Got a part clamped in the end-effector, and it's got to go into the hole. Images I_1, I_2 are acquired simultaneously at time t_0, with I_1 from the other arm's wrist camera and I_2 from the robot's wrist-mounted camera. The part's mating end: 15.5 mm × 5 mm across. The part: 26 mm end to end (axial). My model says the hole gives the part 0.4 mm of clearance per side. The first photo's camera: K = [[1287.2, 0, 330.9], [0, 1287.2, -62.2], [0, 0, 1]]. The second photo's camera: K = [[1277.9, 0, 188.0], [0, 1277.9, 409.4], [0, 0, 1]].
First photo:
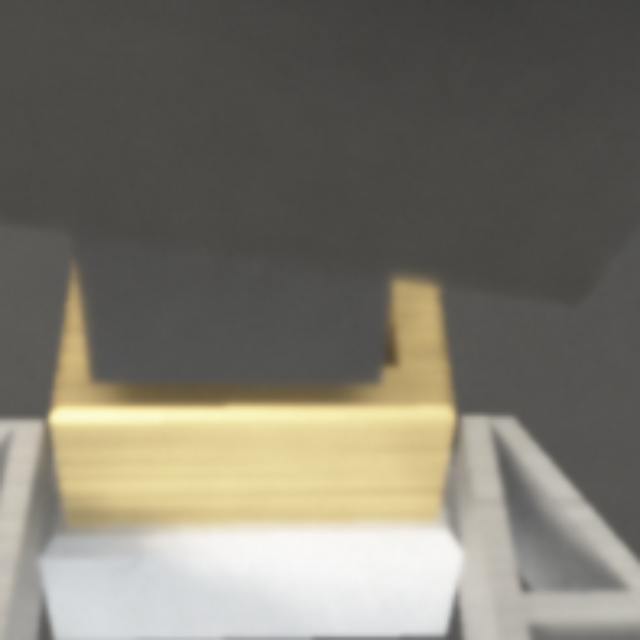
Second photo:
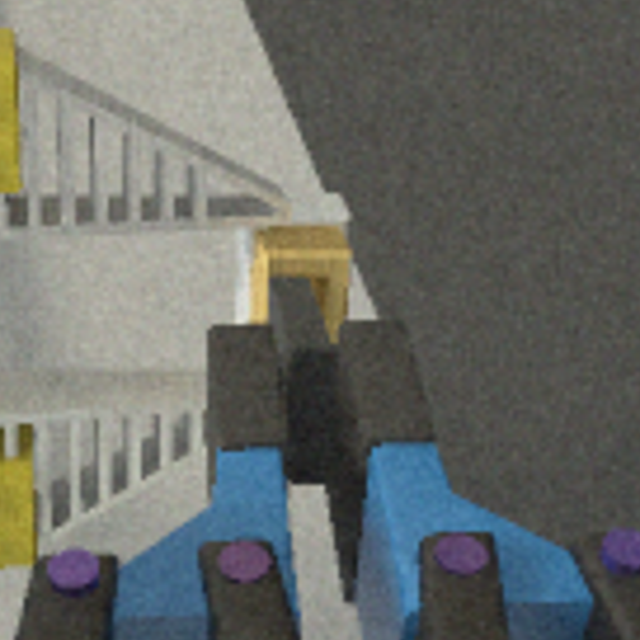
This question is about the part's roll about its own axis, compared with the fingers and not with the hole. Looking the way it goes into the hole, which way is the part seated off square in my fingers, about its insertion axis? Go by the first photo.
Clockwise
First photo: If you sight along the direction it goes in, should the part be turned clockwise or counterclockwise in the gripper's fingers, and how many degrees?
Counterclockwise, 3 degrees
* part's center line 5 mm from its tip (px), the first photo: [237, 290]
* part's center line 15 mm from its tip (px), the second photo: [298, 377]
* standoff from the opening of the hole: 2 mm
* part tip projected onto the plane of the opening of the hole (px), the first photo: [238, 369]
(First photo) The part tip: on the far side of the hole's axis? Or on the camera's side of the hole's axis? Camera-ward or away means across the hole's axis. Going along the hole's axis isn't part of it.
camera's side
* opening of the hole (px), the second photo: [304, 331]
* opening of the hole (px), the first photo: [255, 324]
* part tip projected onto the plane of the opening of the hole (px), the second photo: [282, 324]
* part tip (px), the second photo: [284, 330]
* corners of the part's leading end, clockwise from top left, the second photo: [269, 275], [307, 275], [298, 384], [262, 383]
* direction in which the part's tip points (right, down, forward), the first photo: [-0.04, 0.79, 0.61]
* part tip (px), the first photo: [238, 346]
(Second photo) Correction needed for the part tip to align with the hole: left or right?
right
